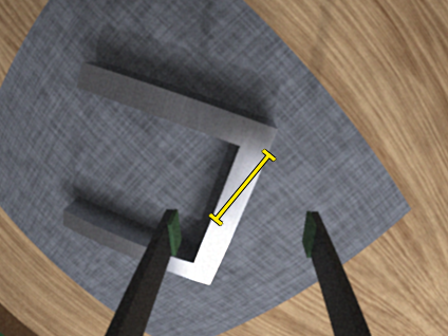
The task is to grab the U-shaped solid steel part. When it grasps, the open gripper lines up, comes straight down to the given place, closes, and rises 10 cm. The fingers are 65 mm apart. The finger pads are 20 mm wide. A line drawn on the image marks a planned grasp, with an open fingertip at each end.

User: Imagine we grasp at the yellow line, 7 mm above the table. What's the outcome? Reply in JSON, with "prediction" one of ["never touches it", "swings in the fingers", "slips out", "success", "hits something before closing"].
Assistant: {"prediction": "hits something before closing"}
